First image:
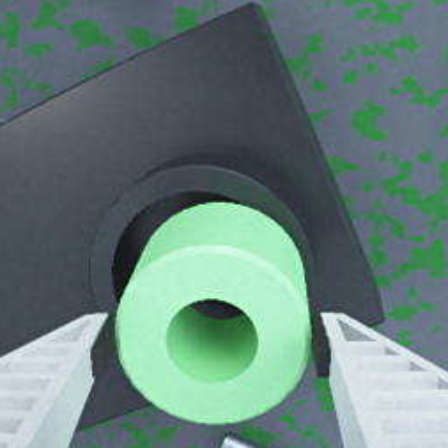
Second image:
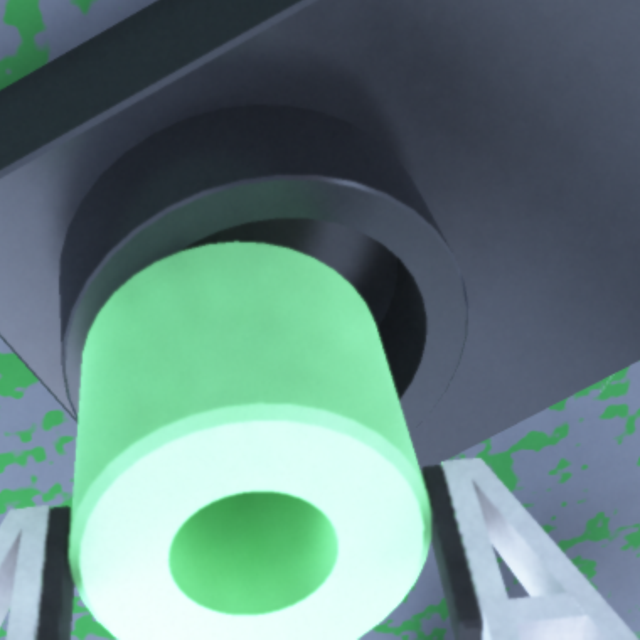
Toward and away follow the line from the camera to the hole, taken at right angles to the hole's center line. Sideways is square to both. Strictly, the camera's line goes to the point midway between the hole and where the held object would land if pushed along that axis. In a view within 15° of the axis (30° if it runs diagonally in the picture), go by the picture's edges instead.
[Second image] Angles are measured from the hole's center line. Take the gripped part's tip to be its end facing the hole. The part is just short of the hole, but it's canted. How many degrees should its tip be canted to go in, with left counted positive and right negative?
+3.9°

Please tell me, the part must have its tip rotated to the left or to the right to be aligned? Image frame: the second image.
To the left.

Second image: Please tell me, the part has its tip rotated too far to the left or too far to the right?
Too far to the right.

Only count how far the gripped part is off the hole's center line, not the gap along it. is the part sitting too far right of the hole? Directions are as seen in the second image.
no

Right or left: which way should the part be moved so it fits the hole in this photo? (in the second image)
right

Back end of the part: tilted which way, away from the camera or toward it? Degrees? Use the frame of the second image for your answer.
Toward the camera, 3.3°
